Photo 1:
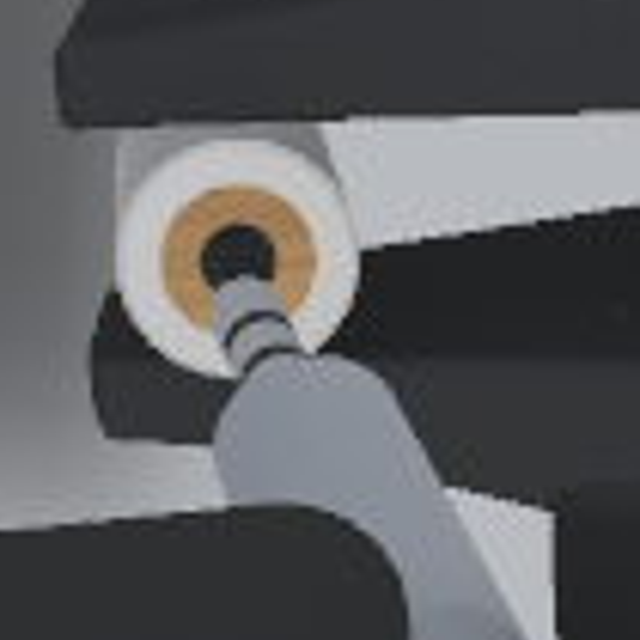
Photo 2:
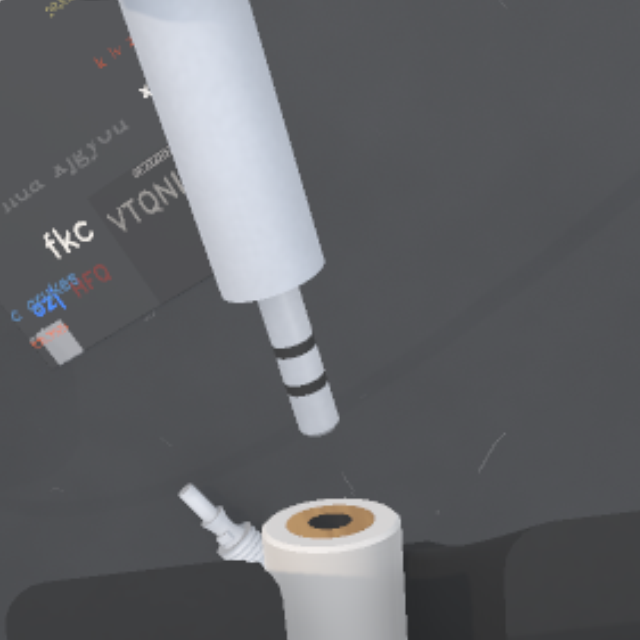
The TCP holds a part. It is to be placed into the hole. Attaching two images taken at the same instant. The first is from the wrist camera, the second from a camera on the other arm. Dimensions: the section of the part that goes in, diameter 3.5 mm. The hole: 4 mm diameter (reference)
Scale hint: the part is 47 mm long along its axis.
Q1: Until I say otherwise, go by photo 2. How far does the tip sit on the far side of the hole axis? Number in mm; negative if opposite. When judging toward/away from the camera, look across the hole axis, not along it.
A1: 0
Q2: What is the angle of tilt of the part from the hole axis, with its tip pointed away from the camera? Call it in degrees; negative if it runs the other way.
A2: +10
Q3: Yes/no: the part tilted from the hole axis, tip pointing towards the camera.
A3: no
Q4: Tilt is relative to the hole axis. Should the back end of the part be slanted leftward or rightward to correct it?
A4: It should be slanted rightward.
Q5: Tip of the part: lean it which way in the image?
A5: Left
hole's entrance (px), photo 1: (238, 261)
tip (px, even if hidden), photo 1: (241, 305)
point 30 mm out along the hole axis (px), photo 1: (268, 431)
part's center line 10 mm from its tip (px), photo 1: (287, 401)
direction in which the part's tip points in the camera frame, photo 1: [-0.22, -0.52, 0.82]
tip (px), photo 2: (321, 429)
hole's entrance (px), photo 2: (330, 521)
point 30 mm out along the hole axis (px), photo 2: (300, 165)
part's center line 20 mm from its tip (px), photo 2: (249, 204)
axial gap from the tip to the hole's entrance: 9 mm
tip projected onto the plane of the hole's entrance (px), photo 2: (328, 520)
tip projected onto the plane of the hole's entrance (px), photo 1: (234, 264)
